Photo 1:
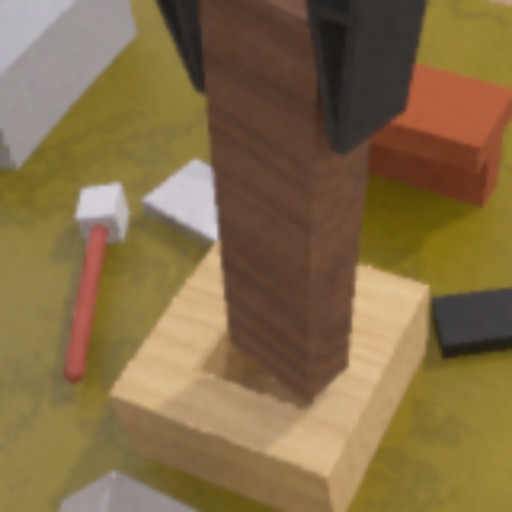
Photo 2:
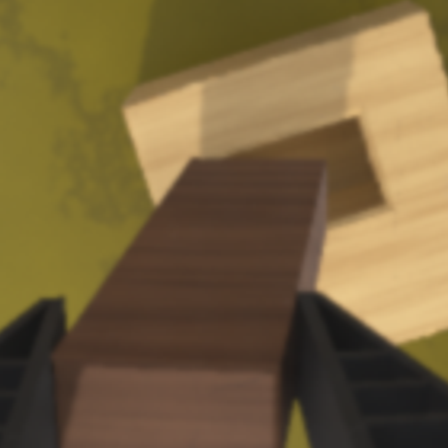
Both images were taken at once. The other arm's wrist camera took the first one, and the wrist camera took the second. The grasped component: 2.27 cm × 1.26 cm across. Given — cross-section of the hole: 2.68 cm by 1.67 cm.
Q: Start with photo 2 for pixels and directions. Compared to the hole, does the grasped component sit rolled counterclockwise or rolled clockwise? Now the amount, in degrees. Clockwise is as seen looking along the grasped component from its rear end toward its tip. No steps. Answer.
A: Clockwise, 17.0°
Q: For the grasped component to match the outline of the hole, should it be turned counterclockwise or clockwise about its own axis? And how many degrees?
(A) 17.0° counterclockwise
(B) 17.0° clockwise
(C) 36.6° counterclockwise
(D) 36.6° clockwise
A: A
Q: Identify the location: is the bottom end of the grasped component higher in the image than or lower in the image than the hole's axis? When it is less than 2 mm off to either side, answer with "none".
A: none
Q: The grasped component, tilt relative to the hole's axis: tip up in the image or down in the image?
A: Up
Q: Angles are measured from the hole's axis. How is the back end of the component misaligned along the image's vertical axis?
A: Tilted down
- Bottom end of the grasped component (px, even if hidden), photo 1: [288, 356]
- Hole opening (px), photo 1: [267, 357]
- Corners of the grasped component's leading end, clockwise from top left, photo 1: [233, 344], [270, 313], [344, 369], [307, 403]
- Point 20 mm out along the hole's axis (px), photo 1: [255, 298]
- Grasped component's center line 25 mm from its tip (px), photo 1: [287, 282]
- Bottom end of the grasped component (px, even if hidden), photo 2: [259, 194]
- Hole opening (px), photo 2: [299, 184]
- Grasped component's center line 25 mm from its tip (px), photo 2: [241, 236]
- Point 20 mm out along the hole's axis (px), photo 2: [303, 211]
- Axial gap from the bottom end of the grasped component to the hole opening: 6 mm
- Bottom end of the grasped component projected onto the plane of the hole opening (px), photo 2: [259, 186]
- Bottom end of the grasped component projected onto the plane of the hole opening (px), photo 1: [291, 372]
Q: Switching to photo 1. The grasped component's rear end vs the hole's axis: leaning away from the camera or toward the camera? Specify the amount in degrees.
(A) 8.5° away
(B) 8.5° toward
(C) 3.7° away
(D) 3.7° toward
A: D
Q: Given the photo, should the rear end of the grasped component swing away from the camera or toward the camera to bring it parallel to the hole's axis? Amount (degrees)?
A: Away, 3.7°
